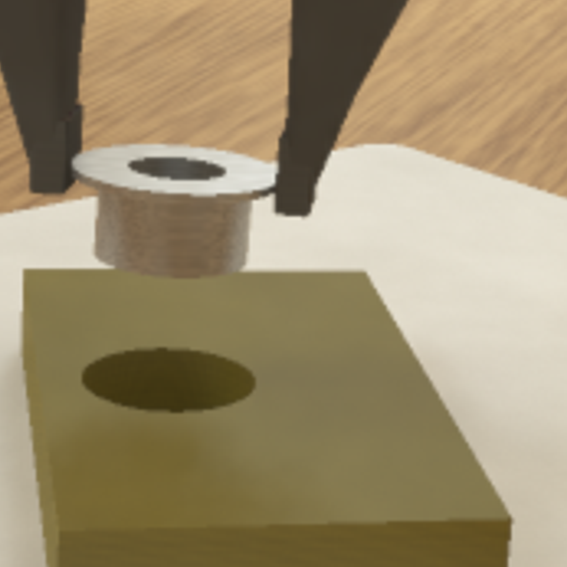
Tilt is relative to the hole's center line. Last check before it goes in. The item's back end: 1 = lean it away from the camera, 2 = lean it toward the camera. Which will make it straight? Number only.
2
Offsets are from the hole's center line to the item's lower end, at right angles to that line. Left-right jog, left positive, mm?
-1.1 mm
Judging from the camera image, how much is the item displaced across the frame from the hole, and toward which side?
1.1 mm toward the left
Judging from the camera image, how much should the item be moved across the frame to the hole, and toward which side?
1.1 mm toward the right
